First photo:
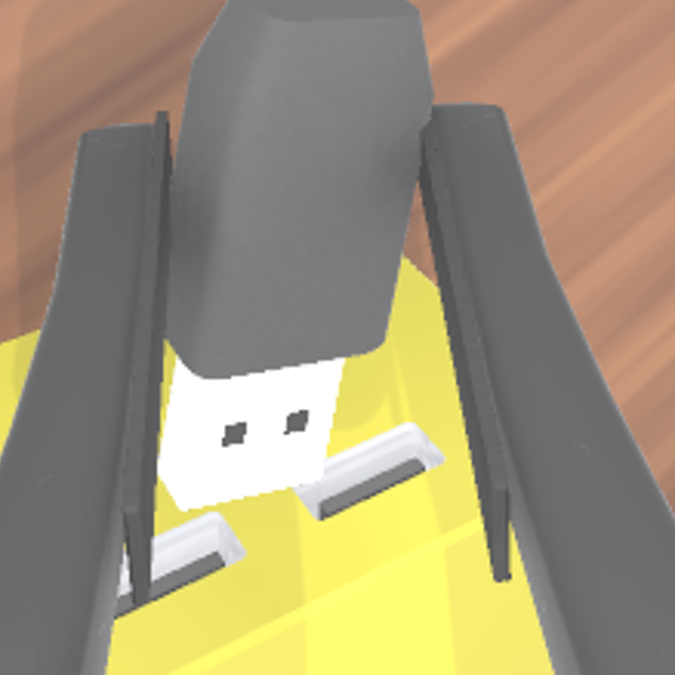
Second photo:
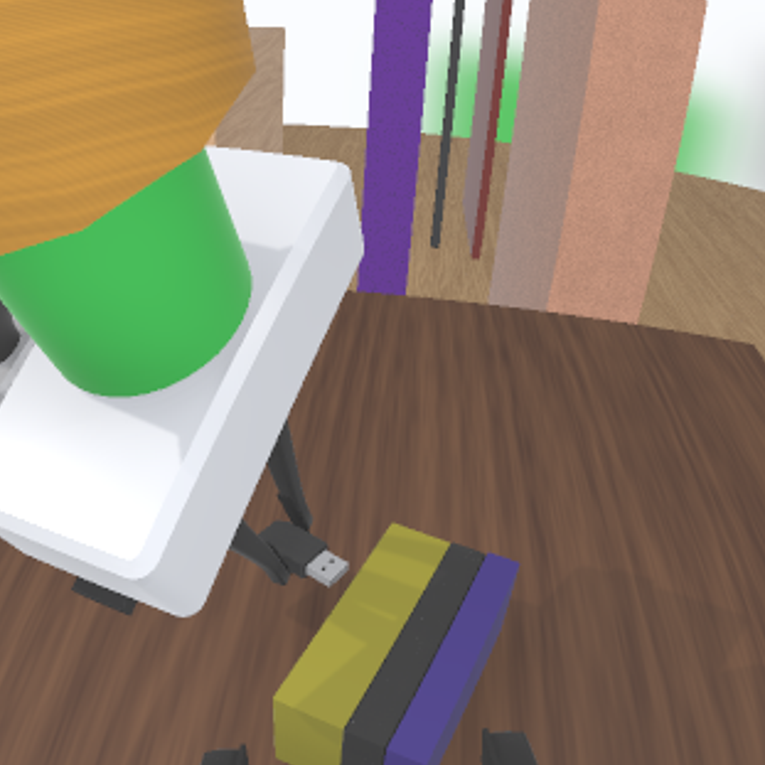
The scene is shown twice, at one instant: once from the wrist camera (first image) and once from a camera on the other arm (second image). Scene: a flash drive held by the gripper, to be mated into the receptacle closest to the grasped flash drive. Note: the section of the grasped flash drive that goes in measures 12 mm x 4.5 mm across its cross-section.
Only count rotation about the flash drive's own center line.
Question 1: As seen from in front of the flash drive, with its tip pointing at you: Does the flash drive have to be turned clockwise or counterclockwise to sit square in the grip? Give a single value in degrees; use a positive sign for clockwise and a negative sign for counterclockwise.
-28.0

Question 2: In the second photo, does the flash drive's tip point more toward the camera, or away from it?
Toward
